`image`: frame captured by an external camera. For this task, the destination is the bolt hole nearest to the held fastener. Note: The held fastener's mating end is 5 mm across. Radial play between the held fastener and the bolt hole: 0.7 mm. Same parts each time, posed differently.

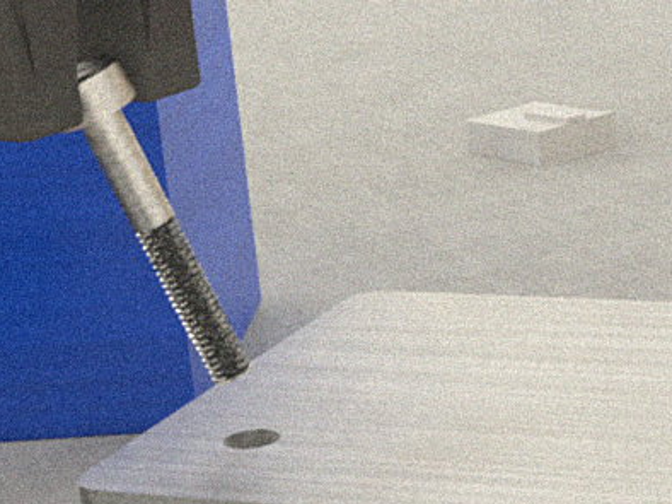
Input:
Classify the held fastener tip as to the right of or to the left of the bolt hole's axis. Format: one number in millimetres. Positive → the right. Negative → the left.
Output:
-1
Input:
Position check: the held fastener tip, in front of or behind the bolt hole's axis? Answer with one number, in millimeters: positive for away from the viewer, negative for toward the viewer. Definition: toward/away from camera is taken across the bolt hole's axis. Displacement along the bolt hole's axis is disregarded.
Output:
+1
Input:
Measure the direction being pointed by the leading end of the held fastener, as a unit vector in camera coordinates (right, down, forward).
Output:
[0.40, 0.84, 0.35]
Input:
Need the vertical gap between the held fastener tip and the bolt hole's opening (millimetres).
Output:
7 mm

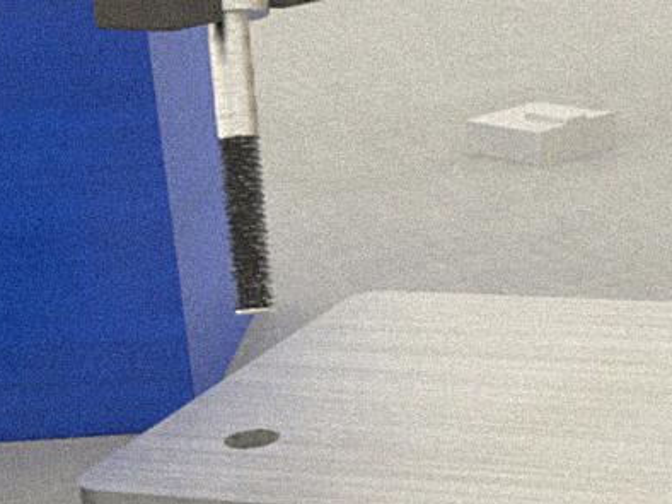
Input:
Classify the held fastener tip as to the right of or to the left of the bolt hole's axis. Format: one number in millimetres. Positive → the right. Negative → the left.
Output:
+2
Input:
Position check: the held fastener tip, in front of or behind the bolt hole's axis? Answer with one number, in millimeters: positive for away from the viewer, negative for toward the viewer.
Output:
+1
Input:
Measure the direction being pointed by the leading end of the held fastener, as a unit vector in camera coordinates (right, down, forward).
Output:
[0.10, 1.00, 0.00]
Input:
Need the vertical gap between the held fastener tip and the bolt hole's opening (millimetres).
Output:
14 mm

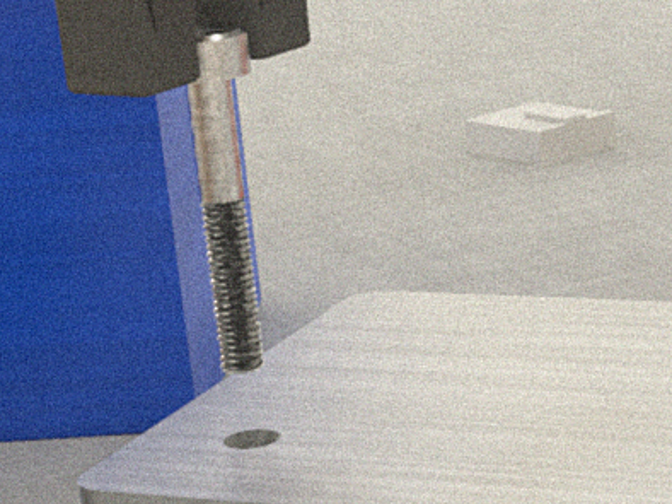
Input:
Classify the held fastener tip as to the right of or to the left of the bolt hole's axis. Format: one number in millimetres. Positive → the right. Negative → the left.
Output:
0
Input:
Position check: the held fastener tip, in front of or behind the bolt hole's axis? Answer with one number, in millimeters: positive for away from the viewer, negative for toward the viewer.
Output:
0
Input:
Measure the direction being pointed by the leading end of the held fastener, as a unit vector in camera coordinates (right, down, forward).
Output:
[0.08, 0.94, 0.32]
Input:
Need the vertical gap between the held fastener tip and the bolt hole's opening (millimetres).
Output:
8 mm

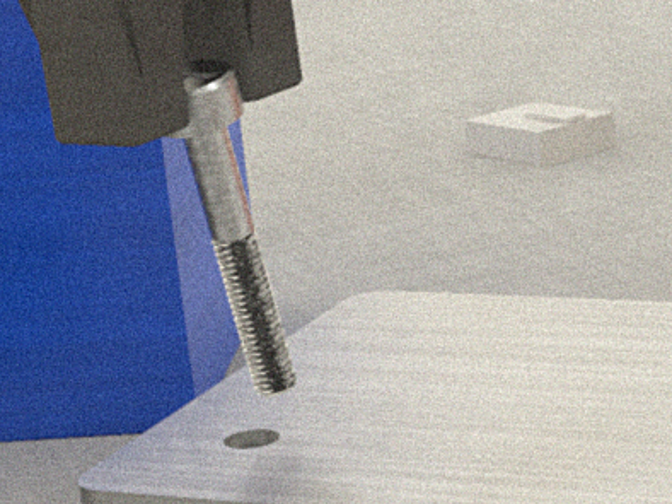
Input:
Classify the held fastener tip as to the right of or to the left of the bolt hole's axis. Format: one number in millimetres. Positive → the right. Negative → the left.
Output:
+3
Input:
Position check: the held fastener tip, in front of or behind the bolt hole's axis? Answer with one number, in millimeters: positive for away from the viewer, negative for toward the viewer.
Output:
0
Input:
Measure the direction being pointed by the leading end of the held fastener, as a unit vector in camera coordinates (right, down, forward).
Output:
[0.20, 0.85, 0.49]
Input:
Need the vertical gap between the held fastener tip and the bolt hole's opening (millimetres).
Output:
6 mm

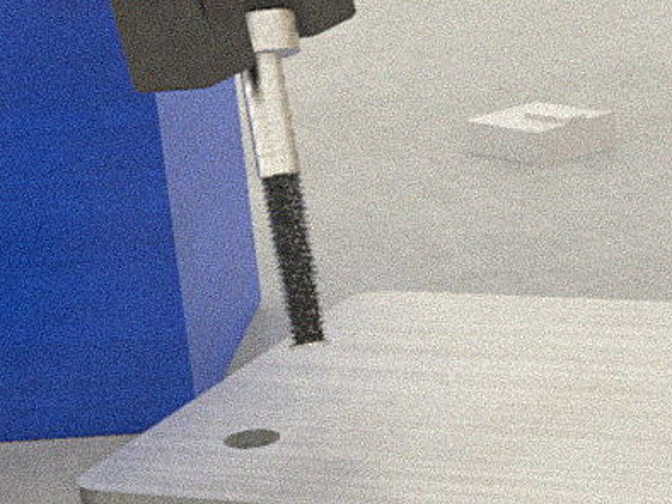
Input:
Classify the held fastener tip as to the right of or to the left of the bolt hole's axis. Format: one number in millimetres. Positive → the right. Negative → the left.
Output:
+8
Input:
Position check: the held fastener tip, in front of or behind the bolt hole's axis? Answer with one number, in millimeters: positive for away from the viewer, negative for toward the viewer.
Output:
+2
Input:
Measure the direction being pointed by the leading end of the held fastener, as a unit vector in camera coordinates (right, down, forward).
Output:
[0.17, 0.98, 0.01]
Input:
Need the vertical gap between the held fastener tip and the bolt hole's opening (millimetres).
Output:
9 mm

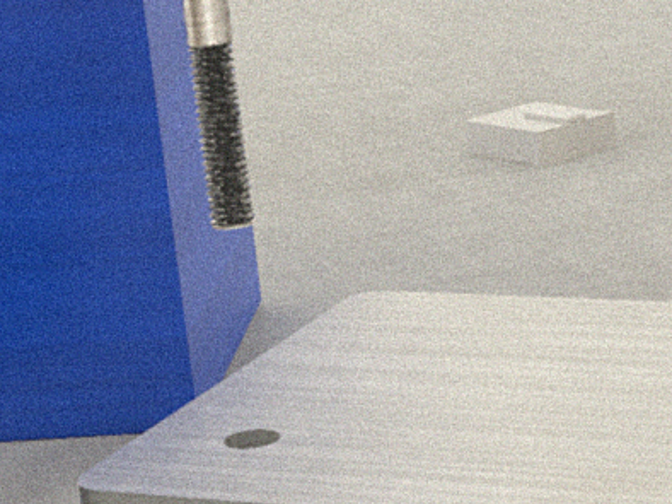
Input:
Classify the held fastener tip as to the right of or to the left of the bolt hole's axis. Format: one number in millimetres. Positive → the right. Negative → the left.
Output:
+1
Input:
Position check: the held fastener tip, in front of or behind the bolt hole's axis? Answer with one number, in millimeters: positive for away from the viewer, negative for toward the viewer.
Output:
-5
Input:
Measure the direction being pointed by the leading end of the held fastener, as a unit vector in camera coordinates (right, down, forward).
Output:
[0.09, 0.96, 0.27]
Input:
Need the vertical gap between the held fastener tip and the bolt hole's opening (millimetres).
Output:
26 mm

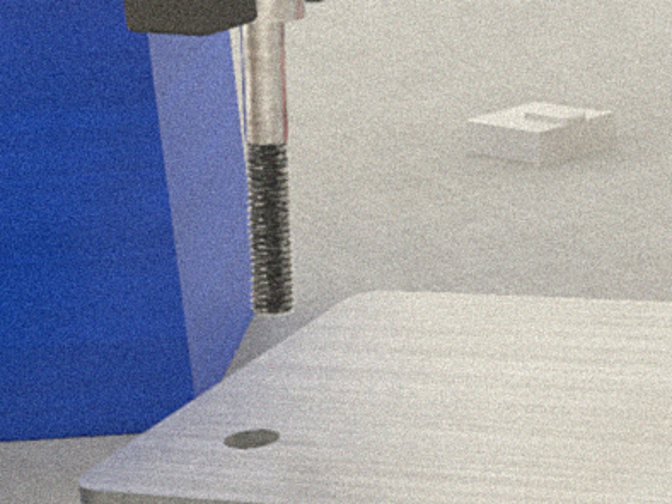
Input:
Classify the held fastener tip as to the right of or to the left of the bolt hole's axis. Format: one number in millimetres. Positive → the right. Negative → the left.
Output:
+4
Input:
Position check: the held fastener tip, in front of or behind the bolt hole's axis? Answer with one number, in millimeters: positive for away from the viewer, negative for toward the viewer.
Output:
+5
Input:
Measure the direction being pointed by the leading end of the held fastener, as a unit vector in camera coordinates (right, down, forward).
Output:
[0.01, 0.96, 0.30]
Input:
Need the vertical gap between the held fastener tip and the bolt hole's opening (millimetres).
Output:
13 mm

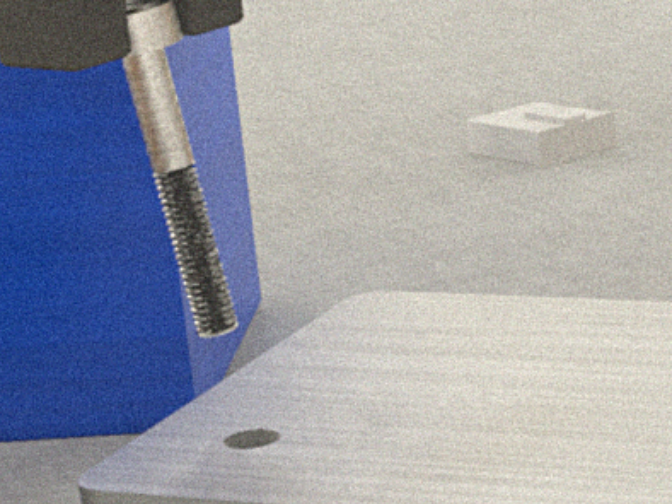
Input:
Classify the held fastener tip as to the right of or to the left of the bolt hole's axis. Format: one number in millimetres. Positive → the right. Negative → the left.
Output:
-2
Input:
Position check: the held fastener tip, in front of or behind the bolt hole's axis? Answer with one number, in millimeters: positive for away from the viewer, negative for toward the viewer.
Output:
+6
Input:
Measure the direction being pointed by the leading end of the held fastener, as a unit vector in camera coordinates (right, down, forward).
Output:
[0.22, 0.92, 0.32]
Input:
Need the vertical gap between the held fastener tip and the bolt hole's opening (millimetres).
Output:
11 mm
